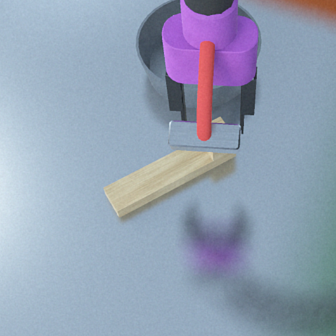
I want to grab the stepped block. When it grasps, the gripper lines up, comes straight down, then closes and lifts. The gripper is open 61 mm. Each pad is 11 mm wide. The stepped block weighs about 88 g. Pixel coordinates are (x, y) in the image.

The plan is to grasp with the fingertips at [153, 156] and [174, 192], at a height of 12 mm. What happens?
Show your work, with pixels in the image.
Way in: clear.
The fingers overlap it by 5 mm from their tips.
Width at the pads: 38 mm
Once gripped, the pads press on it head-on.
Weight: about 88 g
Center of mass: [181, 164], 26 mm horizontally from the middle of where it's gripped
The pads can hold that.
Answer: It's held firmly, and lifts cleanly.
